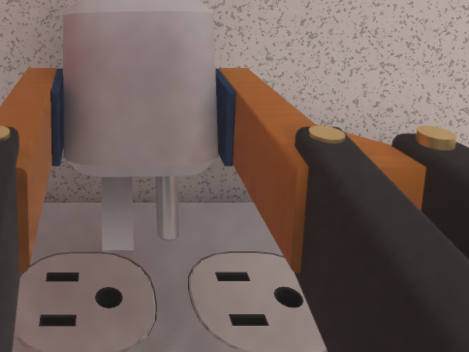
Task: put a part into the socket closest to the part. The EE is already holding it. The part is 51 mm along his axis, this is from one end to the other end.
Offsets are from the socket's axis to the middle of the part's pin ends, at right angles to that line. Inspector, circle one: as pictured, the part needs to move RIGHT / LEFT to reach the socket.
Left
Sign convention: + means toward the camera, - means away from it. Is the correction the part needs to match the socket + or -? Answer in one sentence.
The correction is -.
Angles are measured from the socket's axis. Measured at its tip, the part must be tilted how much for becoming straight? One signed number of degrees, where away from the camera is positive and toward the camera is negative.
+14.4°
